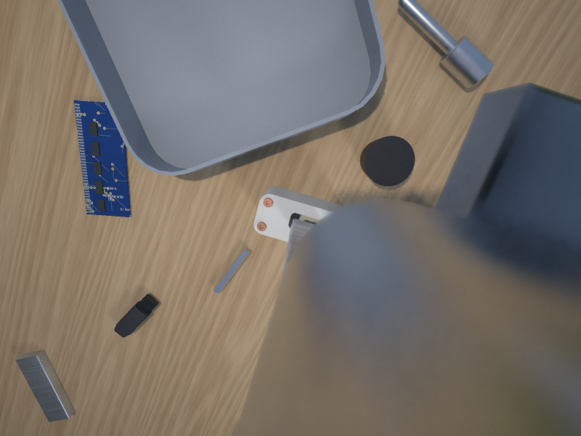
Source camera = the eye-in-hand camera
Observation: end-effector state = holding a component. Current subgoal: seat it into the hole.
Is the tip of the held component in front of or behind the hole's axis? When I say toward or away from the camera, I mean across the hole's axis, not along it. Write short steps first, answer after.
Leading end at (308, 228), hole at (307, 225)
Gap along the axis ≈ 4.2 mm
Pushed straight in, it lands at (308, 226)
Its miss has a component of 1.9 px away from the viewer
Scale that way ≈ 1.5 px/mm
Offset = 1.9 / 1.5 = 1.3 mm
Answer: behind
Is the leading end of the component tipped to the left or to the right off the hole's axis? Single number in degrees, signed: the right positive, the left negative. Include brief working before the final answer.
Leading end at (308, 228)
10 mm back along its center line: (308, 233)
If it were straight, that would be at (308, 233)
The difference has a component of 0.1 px to the left
At about 1.69 px/mm, that's 0.1 / 1.69 = 0.1 mm
Its rear end leans asin(0.1 / 10) = 1° that way, so its leading end points to the right
Answer: 1
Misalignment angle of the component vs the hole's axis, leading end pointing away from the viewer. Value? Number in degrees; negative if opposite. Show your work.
If it were straight, the component would be seen about 17° from end-on
It's seen about 17° from end-on
Its rear end leans 17 - 17 = 0°
Answer: 0
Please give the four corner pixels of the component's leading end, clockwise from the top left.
(293, 218), (326, 227), (322, 239), (289, 229)
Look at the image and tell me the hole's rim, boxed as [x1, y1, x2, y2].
[287, 211, 328, 237]
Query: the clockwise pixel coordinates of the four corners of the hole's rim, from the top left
(291, 211), (328, 222), (323, 237), (287, 227)
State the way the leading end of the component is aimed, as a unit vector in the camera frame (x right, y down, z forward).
[0.04, -0.25, 0.97]
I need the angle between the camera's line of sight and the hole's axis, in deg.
16°
